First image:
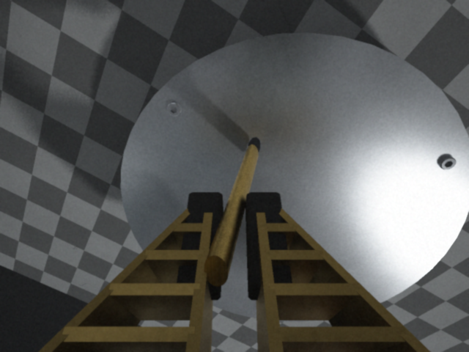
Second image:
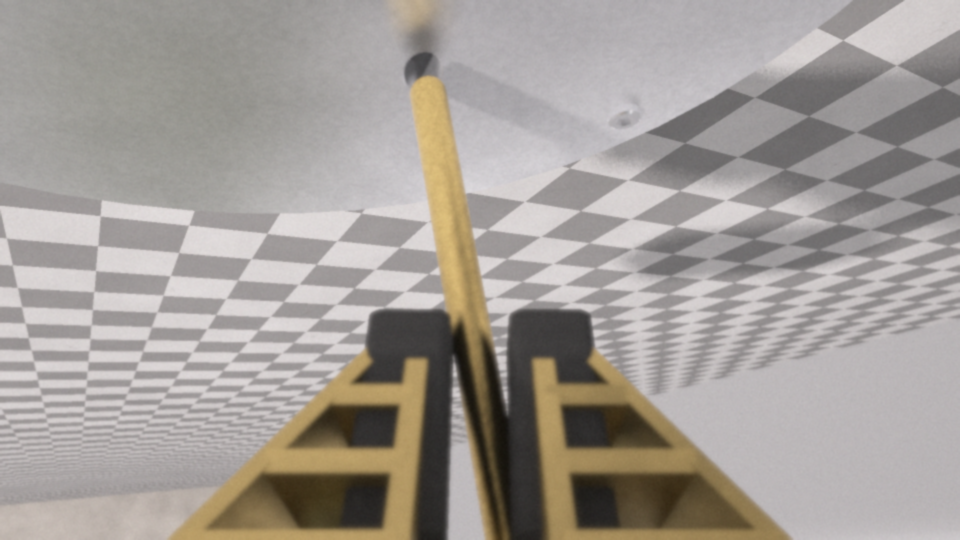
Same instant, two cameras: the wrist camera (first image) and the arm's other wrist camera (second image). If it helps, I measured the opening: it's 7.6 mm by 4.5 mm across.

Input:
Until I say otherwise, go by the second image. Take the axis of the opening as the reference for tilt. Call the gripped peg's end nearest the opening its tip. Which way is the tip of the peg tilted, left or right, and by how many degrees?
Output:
Left, 4 degrees
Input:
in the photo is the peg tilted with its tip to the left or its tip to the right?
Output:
left
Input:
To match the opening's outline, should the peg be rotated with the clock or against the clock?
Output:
with
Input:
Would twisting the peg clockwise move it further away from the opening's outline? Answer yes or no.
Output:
No
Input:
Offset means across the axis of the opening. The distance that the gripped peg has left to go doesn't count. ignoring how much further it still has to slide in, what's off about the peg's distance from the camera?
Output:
it's too close
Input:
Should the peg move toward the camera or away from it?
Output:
away
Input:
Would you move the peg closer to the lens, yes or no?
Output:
No
